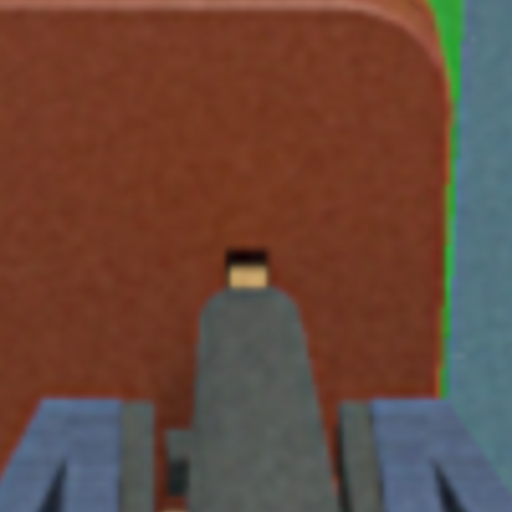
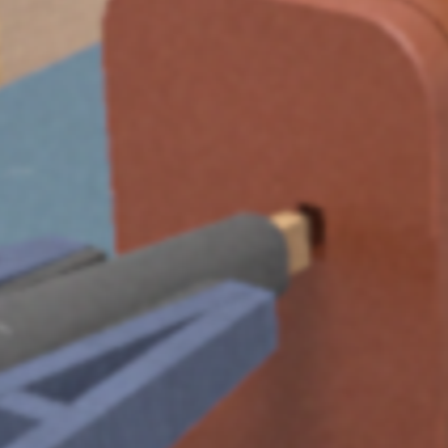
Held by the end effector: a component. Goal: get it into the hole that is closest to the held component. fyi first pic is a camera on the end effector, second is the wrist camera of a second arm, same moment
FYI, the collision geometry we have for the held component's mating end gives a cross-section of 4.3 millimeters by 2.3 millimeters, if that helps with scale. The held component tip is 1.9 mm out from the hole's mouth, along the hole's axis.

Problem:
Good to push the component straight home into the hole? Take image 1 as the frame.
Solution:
Yes. It's lined up and straight, so push it straight in.

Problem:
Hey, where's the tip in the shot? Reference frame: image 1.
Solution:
[247, 295]

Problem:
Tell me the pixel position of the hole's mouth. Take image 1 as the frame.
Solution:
[246, 280]

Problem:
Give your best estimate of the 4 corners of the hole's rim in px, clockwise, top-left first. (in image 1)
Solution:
[225, 247], [268, 247], [267, 312], [224, 312]

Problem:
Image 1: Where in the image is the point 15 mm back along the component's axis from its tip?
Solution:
[255, 426]

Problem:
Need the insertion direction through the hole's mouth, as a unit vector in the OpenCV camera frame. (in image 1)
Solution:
[0.00, -0.33, 0.94]

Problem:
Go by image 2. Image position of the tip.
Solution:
[297, 238]

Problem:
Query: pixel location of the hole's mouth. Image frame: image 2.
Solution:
[311, 231]

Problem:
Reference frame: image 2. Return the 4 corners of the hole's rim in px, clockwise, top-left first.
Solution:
[297, 201], [323, 207], [326, 262], [300, 255]

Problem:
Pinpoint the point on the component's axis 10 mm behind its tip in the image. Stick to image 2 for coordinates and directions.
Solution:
[221, 274]

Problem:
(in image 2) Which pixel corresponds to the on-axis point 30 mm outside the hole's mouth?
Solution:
[72, 343]

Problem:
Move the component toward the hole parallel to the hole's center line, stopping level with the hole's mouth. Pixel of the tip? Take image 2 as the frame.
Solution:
[311, 231]

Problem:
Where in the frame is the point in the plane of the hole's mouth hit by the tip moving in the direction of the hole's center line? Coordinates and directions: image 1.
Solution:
[246, 280]
